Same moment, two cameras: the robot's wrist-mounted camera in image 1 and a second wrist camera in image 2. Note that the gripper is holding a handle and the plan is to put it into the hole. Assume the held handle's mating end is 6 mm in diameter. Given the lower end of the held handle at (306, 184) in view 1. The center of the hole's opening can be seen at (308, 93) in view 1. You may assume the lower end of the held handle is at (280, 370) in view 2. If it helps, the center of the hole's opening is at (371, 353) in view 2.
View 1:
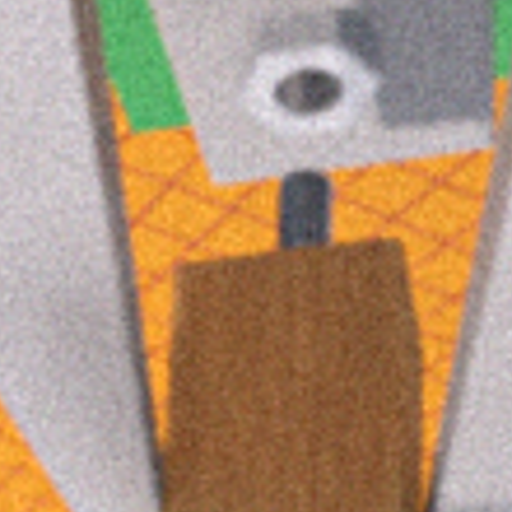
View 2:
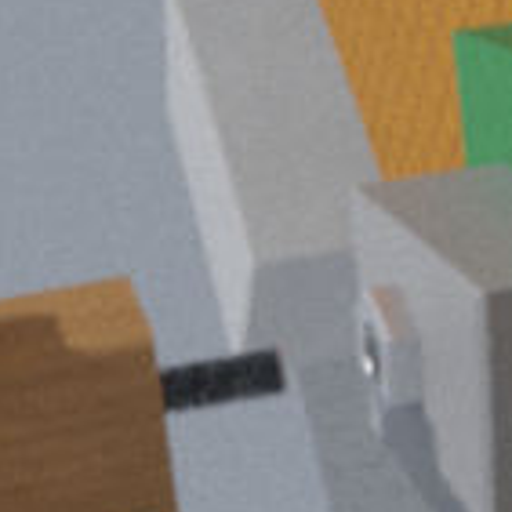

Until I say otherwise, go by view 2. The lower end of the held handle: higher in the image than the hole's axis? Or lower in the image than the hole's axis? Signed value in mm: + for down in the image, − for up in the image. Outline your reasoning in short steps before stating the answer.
Tip at (280, 370), hole at (371, 353)
Gap along the axis ≈ 11.0 mm
Pushed straight in, it lands at (371, 353)
Its miss has a component of 0.0 px down in the image
Scale that way ≈ 8.72 px/mm
Offset = 0.0 / 8.72 = 0.0 mm
Answer: 0.0
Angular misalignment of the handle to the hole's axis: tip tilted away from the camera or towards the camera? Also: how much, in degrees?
0 degrees
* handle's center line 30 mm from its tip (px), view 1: (298, 447)
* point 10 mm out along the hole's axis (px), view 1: (306, 176)
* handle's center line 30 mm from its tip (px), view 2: (23, 416)
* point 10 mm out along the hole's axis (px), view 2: (289, 368)
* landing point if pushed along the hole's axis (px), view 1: (308, 93)
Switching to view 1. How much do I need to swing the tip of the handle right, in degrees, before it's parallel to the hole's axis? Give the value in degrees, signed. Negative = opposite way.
0
